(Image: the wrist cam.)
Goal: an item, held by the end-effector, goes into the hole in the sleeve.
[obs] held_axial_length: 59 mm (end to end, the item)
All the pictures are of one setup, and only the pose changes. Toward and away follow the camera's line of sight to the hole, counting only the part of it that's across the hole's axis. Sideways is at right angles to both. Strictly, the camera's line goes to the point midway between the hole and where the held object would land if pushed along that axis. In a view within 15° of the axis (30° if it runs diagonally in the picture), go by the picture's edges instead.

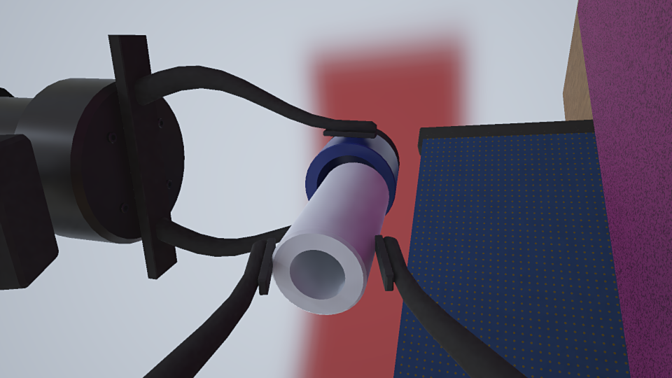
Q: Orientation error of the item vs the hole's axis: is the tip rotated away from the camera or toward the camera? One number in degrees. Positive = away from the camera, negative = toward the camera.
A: -2.7
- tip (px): (355, 195)
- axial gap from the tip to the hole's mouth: 0.008 m

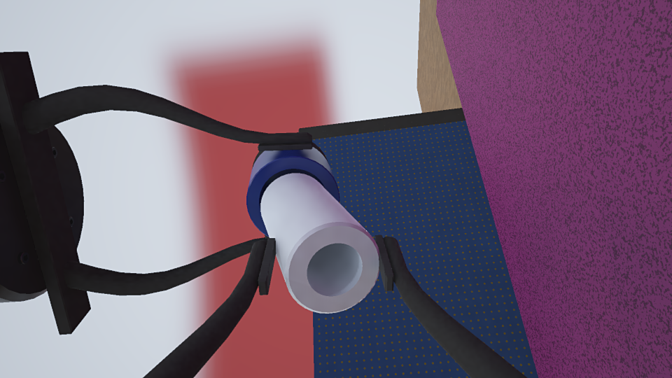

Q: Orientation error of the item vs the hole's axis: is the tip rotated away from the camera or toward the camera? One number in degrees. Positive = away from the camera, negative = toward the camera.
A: 3.1
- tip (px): (294, 206)
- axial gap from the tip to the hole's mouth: 0.005 m

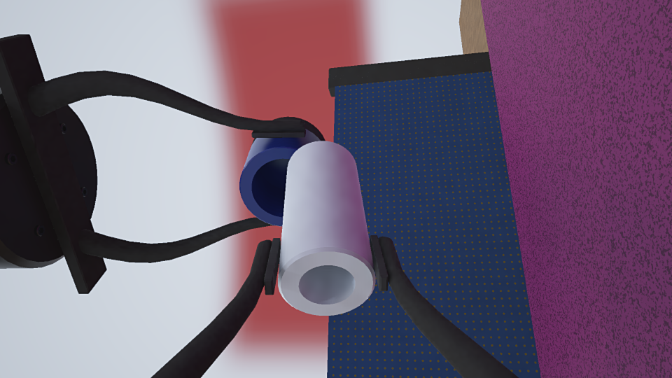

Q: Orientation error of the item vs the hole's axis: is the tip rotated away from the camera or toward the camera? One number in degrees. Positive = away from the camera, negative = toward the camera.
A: -6.9
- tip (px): (322, 171)
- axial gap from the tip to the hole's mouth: 0.010 m

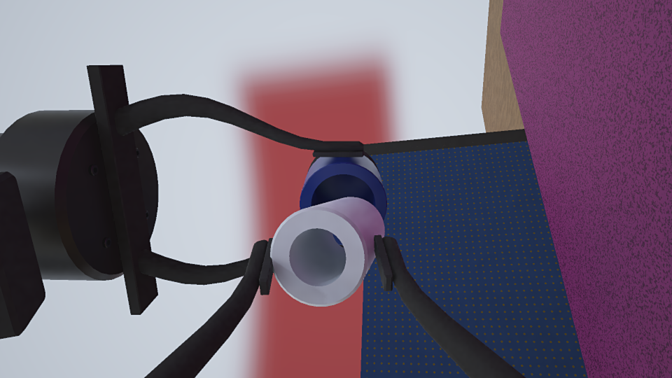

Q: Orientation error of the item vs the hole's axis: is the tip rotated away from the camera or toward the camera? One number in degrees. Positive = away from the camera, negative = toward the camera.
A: 15.5
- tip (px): (351, 230)
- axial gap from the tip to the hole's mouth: 0.016 m

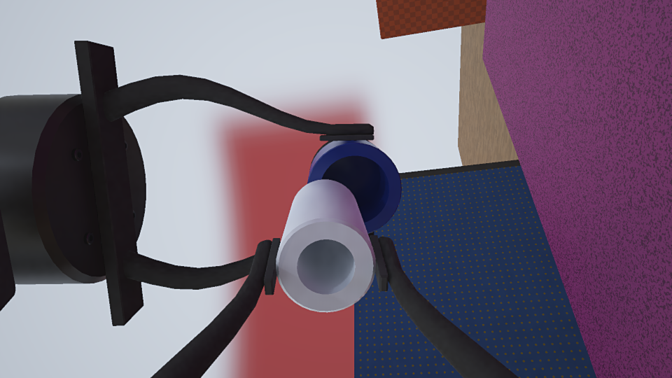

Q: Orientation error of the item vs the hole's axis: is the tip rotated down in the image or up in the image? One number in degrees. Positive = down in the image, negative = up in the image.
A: 0.0
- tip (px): (324, 212)

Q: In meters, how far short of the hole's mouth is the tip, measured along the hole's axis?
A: Unclear from nearly end-on: probably 0.000 to 0.015 m. A look from the side would help.

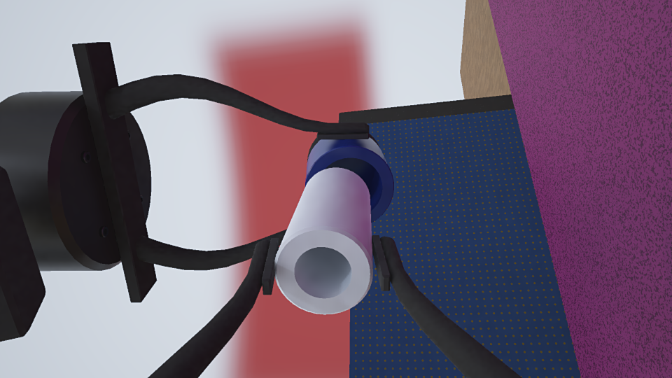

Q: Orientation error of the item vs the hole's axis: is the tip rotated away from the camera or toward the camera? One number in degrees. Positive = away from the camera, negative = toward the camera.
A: 3.9
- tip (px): (336, 200)
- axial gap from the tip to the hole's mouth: 0.012 m
